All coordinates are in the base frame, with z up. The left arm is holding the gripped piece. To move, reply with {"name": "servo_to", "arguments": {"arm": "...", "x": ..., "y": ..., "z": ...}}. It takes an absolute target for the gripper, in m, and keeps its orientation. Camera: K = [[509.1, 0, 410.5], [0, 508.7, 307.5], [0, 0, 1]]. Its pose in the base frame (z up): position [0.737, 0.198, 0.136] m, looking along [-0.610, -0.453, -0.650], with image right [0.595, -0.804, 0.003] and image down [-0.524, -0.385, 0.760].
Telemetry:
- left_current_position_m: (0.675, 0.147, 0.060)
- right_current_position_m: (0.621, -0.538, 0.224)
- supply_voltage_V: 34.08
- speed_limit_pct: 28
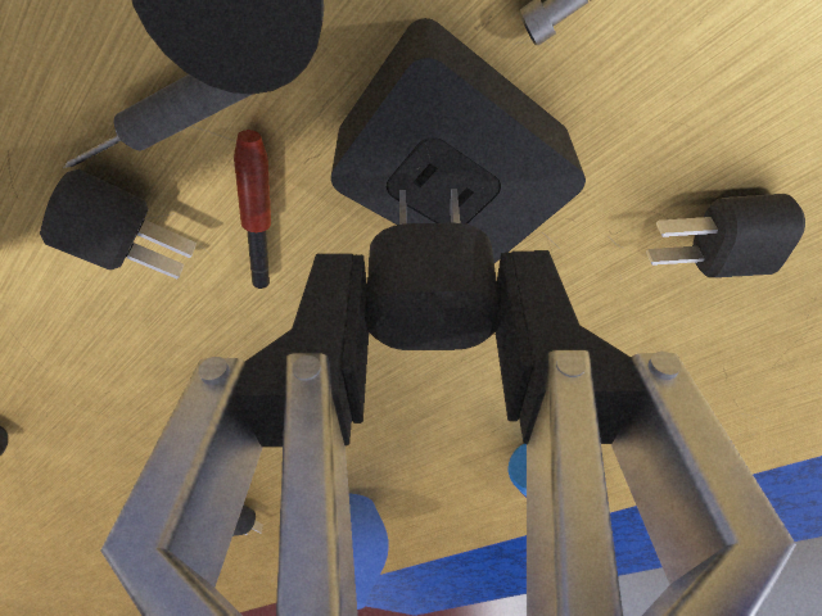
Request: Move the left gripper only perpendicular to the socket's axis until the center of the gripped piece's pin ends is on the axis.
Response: {"name": "servo_to", "arguments": {"arm": "left", "x": 0.675, "y": 0.141, "z": 0.060}}
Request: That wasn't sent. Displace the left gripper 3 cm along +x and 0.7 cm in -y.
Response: {"name": "servo_to", "arguments": {"arm": "left", "x": 0.705, "y": 0.140, "z": 0.060}}
